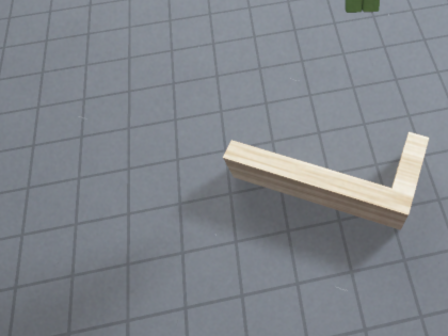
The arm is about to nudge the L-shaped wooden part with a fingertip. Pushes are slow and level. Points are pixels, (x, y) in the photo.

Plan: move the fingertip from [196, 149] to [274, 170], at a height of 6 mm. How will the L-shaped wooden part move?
It slides along with almost no turn.
